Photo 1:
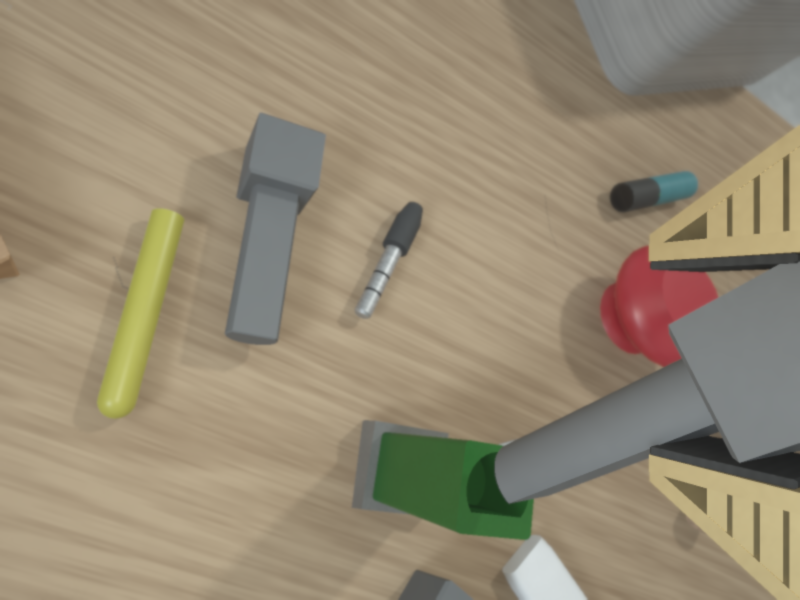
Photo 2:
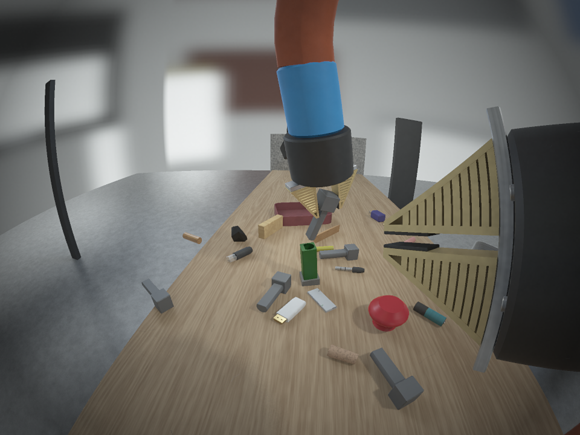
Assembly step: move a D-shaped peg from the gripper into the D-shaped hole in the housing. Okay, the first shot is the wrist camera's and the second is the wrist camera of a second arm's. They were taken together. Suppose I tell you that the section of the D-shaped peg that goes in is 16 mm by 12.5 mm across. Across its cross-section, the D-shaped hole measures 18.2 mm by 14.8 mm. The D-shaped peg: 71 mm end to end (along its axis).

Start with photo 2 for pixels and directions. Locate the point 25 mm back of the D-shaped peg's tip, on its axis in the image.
[316, 222]
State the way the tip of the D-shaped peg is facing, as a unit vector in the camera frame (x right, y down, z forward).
[-0.34, 0.84, 0.43]
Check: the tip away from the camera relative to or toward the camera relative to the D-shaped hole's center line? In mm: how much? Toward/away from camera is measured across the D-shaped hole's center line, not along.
4 mm away
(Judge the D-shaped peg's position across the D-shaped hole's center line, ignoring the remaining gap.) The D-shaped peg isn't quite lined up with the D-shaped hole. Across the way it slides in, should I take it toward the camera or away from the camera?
toward
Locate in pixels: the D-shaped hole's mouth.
[308, 246]
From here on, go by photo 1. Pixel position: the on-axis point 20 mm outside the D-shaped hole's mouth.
[552, 502]
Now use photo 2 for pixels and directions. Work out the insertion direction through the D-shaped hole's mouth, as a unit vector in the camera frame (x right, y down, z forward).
[0.08, 0.92, 0.38]
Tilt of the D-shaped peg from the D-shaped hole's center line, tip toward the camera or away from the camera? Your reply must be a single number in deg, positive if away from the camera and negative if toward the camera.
4
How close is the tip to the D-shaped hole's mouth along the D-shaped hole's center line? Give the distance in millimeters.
13 mm
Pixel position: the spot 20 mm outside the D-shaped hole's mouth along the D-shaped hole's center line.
[307, 234]
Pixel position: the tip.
[309, 237]
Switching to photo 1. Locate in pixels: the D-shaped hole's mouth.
[498, 490]
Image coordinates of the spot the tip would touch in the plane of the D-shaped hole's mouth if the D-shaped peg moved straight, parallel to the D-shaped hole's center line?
[488, 473]
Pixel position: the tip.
[521, 479]
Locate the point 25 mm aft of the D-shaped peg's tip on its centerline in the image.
[611, 441]
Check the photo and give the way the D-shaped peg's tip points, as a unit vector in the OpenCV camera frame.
[-0.55, 0.50, 0.66]
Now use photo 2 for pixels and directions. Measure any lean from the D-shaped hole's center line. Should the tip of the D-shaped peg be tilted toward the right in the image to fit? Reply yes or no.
yes
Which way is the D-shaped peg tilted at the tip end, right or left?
Left
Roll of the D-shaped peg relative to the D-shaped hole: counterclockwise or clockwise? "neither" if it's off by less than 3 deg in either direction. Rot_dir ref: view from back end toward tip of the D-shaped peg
counterclockwise
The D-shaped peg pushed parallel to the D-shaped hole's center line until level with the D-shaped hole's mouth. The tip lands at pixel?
[310, 245]
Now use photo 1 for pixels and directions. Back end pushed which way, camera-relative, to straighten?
Toward the camera.
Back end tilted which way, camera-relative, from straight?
Away from the camera.
